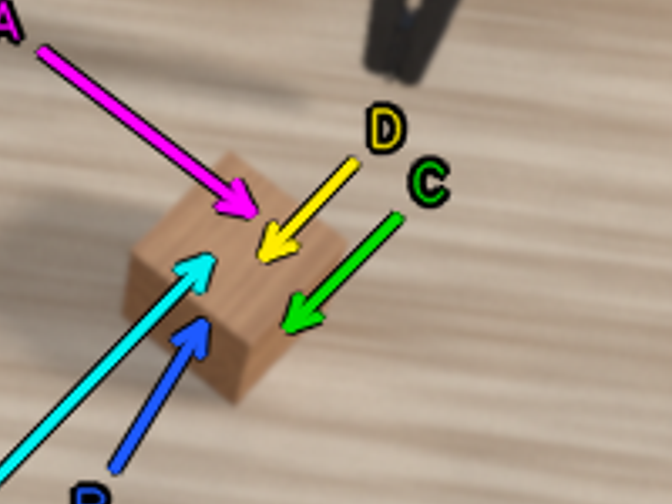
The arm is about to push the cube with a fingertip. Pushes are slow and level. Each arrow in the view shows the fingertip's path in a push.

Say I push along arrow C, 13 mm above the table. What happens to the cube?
It slides, and turns clockwise by about 35° (seen from above).
